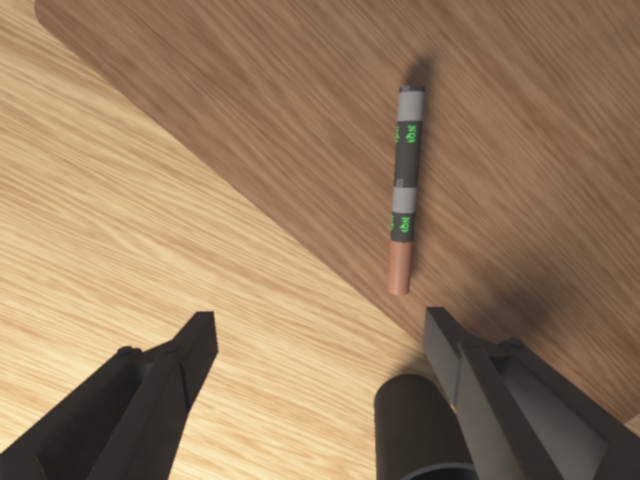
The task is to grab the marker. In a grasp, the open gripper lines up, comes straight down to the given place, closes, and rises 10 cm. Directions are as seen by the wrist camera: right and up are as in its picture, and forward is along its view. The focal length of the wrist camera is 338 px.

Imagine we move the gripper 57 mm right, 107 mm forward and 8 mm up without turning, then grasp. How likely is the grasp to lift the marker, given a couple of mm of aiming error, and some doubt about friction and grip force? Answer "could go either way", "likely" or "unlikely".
likely

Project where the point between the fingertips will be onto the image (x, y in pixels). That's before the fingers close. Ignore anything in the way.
(396, 281)

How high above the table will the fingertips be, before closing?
6 mm
